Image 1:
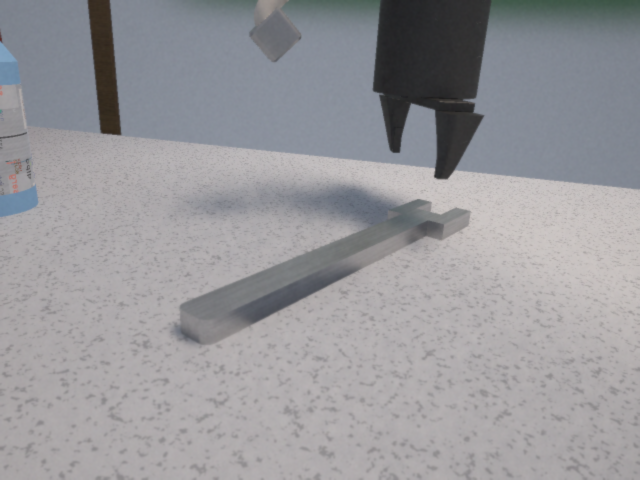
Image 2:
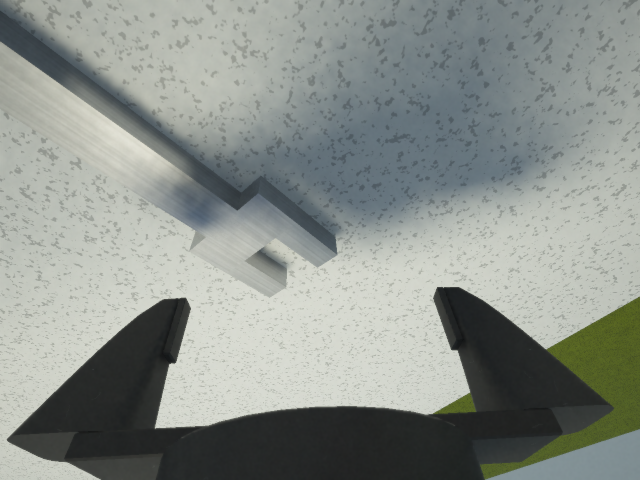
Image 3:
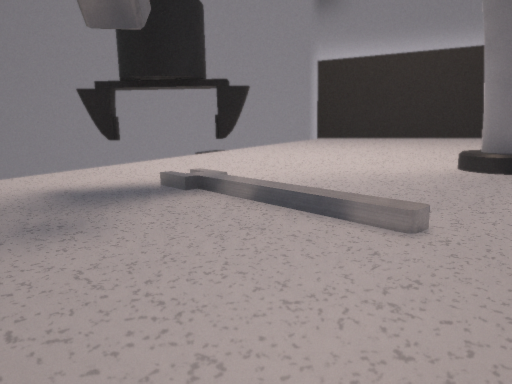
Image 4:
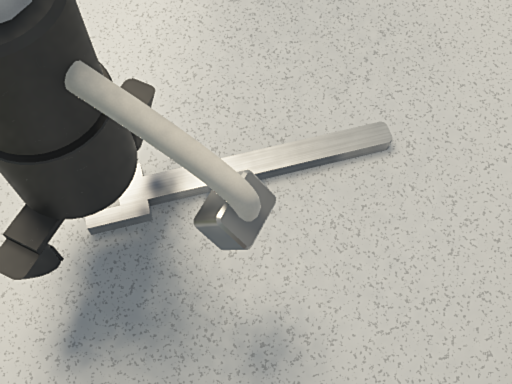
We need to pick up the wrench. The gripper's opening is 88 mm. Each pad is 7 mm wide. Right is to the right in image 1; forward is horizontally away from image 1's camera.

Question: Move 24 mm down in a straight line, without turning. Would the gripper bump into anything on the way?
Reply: No.
